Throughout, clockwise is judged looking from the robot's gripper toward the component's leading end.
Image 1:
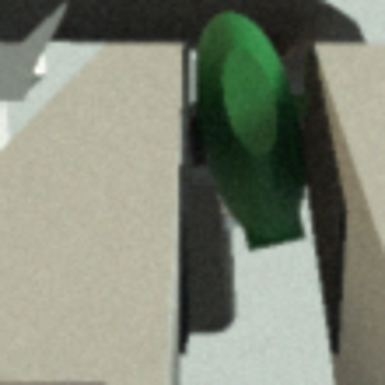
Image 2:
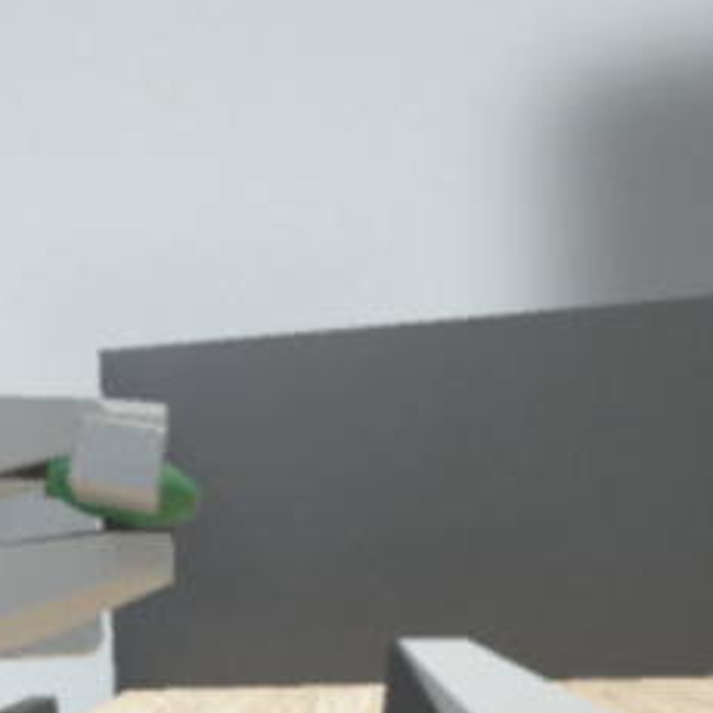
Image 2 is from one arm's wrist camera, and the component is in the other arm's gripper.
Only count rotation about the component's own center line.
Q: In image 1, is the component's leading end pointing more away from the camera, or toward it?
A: Away
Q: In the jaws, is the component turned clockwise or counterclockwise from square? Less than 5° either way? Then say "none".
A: Counterclockwise
